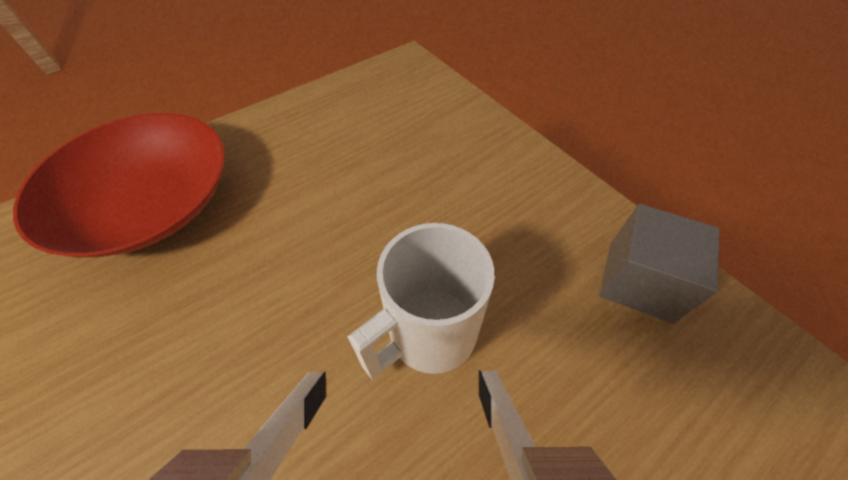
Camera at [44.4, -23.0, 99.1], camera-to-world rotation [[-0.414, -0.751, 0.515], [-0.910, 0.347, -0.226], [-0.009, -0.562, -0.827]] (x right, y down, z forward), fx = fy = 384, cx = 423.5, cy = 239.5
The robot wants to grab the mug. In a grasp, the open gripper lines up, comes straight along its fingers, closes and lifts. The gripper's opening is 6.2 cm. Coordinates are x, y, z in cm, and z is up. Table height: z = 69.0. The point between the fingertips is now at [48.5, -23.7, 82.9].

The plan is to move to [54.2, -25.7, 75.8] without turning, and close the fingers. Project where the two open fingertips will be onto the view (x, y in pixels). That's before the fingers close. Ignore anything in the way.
[354, 314] and [449, 314]

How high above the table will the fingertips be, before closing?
6.8 cm

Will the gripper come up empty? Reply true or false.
true
